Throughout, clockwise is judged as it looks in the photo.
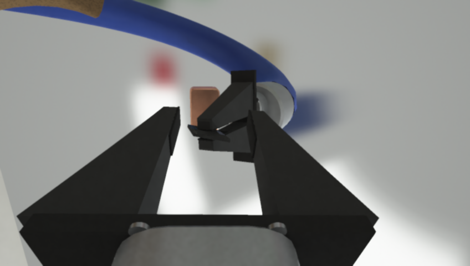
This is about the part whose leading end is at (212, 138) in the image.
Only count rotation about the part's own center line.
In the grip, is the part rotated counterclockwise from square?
no

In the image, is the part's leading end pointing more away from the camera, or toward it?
toward
